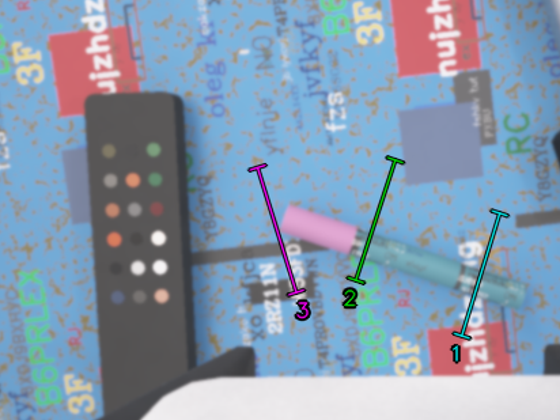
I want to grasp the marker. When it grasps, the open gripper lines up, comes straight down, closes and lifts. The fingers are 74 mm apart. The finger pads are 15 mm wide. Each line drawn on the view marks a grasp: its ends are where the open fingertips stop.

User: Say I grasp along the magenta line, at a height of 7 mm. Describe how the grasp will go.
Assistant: It slips out as the fingers close.
